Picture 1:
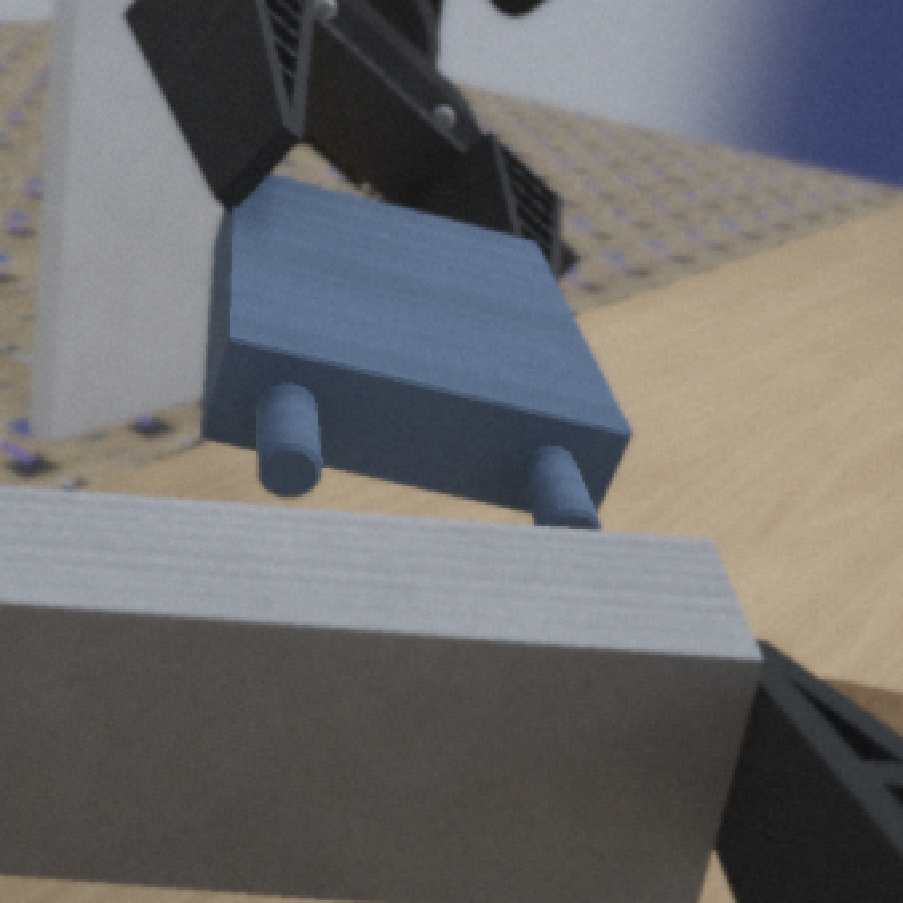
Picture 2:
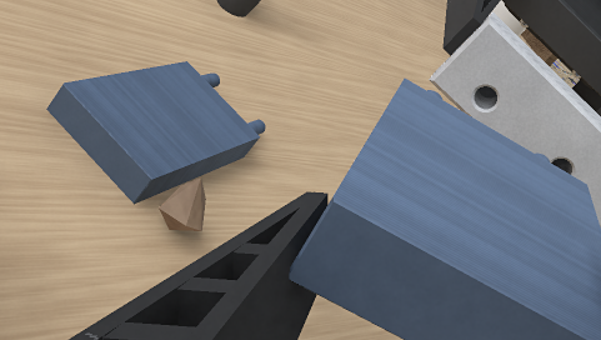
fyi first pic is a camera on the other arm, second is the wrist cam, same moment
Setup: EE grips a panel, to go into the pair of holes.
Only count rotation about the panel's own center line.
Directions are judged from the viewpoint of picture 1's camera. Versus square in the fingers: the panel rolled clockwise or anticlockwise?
anticlockwise
